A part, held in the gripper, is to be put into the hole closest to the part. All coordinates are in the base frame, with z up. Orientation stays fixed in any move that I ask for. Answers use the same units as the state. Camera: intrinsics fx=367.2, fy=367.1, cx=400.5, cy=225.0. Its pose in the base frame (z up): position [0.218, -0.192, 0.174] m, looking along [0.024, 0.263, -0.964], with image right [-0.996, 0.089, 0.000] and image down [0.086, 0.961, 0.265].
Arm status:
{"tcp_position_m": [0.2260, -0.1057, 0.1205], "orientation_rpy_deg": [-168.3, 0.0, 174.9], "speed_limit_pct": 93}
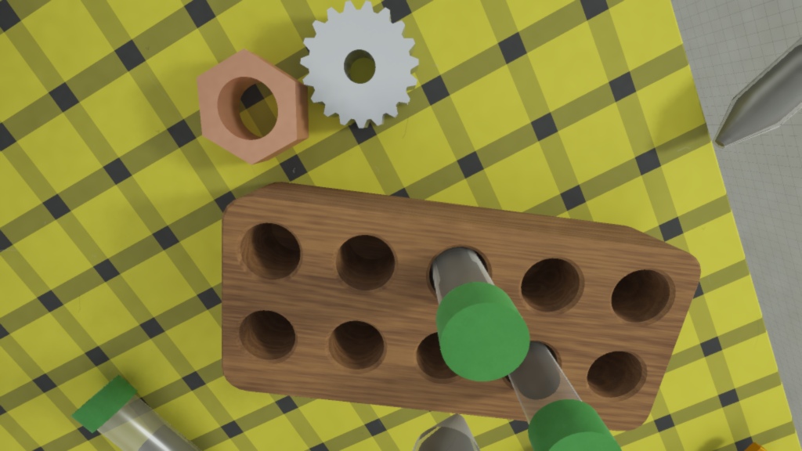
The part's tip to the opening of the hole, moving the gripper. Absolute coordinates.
[0.2266, -0.1055, 0.0856]
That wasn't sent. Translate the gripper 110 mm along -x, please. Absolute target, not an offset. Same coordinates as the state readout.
[0.1160, -0.1057, 0.1205]
